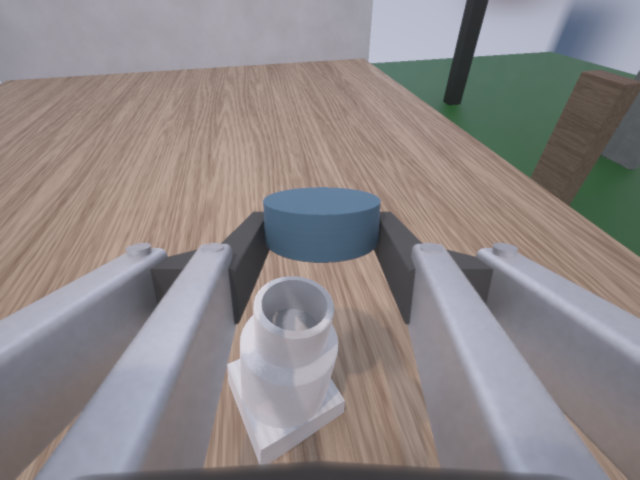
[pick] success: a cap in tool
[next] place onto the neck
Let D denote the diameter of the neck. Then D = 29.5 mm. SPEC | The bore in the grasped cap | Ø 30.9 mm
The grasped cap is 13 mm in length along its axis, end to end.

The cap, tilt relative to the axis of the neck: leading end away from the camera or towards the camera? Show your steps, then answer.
If it were straight, the cap would be seen about 54° from end-on
It's seen about 69° from end-on
Its tail end leans 69 - 54 = 15° away from the camera, so its leading end points towards the camera
Final answer: Towards

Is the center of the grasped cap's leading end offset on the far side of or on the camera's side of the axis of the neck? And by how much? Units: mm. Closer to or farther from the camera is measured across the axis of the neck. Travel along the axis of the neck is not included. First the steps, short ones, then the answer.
Leading end at [321, 239], neck at [294, 303]
Gap along the axis ≈ 29.6 mm
Pushed straight on, it lands at [310, 303]
Its miss has a component of 2.0 px away from the camera
Scale that way ≈ 2.08 px/mm
Offset = 2.0 / 2.08 = 1.0 mm
Final answer: Far side, 1.0 mm

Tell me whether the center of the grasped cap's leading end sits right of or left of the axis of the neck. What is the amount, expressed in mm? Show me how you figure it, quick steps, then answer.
Leading end at [321, 239], neck at [294, 303]
Gap along the axis ≈ 29.6 mm
Pushed straight on, it lands at [310, 303]
Its miss has a component of 15.8 px right
Scale that way ≈ 2.73 px/mm
Offset = 15.8 / 2.73 = 5.8 mm
Final answer: Right, 5.8 mm

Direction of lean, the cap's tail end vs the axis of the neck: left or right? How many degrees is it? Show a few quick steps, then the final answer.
Leading end at [321, 239]
10 mm back along its center line: [321, 208]
If it were straight, that would be at [326, 212]
The difference has a component of 5.0 px left
At about 3.34 px/mm, that's 5.0 / 3.34 = 1.5 mm
Its tail end leans asin(1.5 / 10) = 9° that way, so its leading end points right
Final answer: Left, 9°
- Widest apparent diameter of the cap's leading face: 112 px
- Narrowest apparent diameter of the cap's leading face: 40 px
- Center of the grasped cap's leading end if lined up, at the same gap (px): [303, 238]
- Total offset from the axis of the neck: 5.9 mm
